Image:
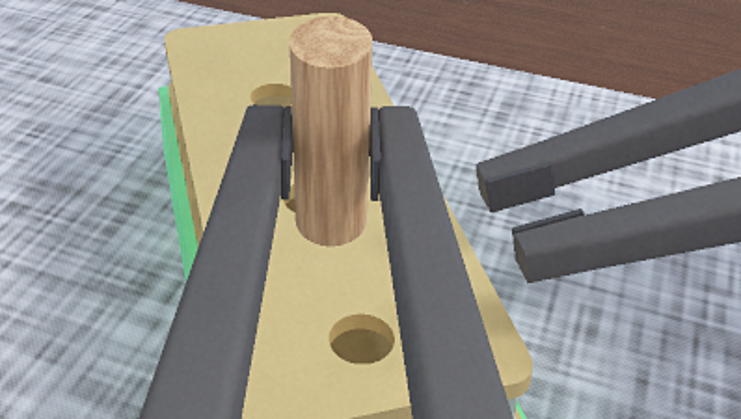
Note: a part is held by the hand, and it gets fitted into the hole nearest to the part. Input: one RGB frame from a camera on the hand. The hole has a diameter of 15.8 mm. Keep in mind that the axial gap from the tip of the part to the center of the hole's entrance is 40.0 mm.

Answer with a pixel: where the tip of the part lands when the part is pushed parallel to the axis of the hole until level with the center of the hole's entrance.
[329, 350]
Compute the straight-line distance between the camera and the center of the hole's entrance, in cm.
24.8 cm
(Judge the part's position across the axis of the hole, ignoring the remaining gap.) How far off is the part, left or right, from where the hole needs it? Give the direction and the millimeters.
7.6 mm left
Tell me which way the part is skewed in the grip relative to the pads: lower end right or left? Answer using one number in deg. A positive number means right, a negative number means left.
+1
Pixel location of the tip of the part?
[331, 218]
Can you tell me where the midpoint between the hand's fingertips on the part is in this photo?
[331, 126]
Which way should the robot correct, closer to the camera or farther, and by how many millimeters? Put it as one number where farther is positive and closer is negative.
+4.1 mm
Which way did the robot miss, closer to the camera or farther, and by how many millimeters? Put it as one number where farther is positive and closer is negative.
-4.1 mm
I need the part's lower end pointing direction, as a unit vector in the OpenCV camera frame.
[-0.01, 0.80, 0.60]
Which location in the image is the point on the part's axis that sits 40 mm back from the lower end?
[331, 77]
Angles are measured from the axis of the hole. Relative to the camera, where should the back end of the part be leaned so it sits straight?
Away from the camera
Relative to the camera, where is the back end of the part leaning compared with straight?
Toward the camera
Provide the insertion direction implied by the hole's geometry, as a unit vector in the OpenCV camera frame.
[-0.02, 0.88, 0.48]
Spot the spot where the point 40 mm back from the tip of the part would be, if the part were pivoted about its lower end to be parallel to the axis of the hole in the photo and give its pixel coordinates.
[333, 59]
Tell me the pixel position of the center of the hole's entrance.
[361, 338]
